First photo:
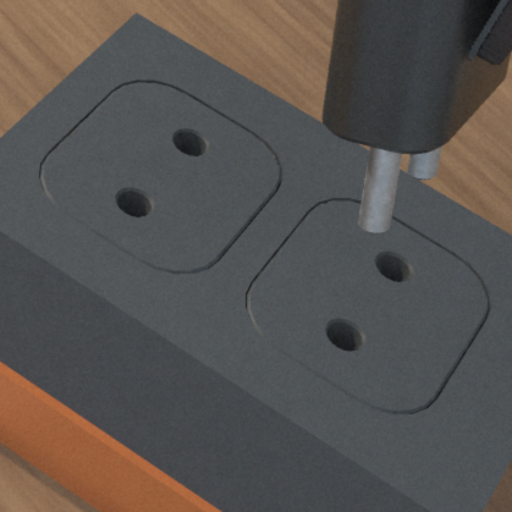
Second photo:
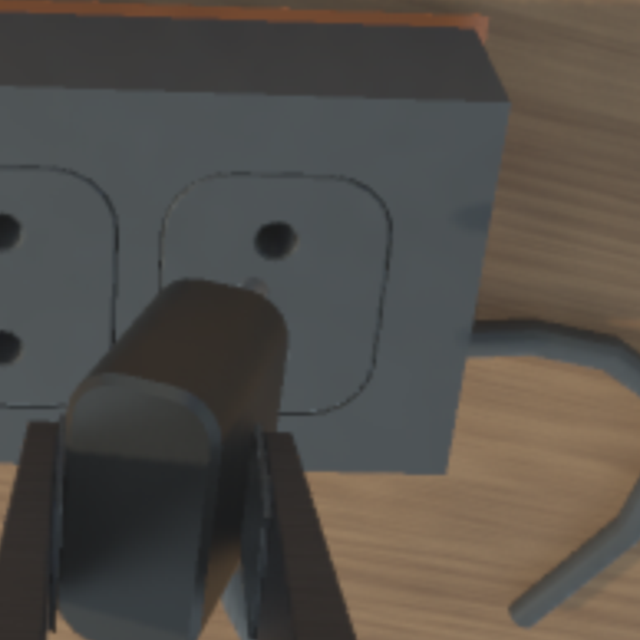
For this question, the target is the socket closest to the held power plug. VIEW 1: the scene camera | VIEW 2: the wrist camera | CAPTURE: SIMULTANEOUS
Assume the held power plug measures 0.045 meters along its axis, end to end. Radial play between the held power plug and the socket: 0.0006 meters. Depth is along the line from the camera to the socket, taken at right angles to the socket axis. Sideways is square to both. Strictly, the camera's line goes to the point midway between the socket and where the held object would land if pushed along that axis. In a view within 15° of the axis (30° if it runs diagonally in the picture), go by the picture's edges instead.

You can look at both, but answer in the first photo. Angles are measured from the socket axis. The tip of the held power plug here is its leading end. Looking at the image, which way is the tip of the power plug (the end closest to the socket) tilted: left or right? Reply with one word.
right
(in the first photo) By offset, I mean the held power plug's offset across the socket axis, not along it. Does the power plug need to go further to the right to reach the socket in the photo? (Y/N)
Y
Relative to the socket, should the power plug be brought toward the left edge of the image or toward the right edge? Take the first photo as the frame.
It should be brought toward the right edge.
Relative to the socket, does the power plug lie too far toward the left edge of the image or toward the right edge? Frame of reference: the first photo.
It lies too far toward the left edge.
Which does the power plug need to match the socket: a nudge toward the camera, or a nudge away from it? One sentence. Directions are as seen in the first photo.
It needs a nudge toward the camera.
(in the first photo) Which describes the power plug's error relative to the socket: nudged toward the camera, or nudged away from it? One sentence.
It's nudged away from the camera.
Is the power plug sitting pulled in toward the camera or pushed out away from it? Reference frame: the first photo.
Pushed out away from the camera, 1.9 mm.
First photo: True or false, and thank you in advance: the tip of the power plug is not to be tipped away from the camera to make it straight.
False
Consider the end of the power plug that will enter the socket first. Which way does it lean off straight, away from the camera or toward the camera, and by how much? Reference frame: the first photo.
Toward the camera, 8°
